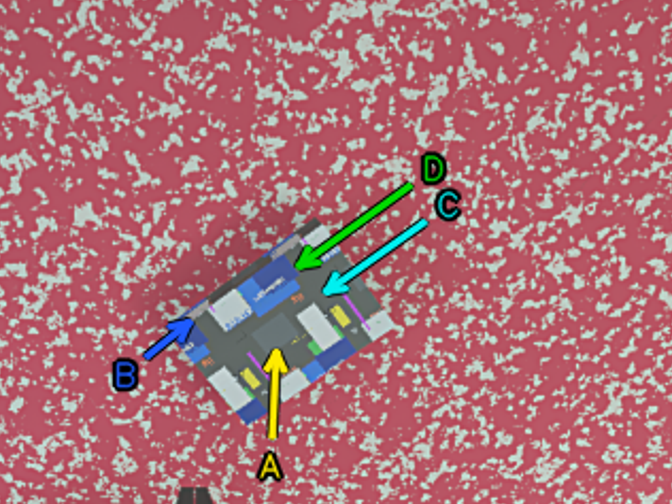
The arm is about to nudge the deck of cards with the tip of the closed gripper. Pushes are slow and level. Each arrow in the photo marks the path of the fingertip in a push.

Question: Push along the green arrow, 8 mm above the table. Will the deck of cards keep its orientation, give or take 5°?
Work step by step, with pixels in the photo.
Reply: The push goes from [409, 186] to [299, 265].
In the photo, it goes mostly left.
The center of mass is at [280, 324].
The push's line passes above the center of mass.
Pushing left, above the center of mass, turns it counterclockwise.
Answer: No
